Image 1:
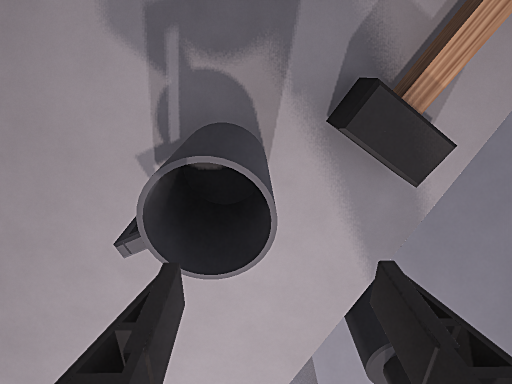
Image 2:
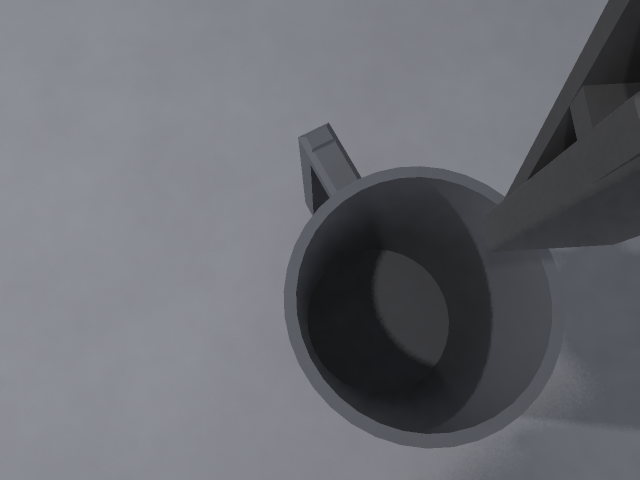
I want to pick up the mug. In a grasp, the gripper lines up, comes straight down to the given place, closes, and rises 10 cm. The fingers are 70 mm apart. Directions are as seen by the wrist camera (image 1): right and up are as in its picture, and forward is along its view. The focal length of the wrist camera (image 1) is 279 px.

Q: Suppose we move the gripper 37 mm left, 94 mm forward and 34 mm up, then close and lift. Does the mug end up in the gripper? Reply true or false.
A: false

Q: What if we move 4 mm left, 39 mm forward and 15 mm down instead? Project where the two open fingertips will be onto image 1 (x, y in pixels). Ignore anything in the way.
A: (194, 288) and (332, 286)

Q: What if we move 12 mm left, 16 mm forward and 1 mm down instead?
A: (164, 274) and (329, 273)
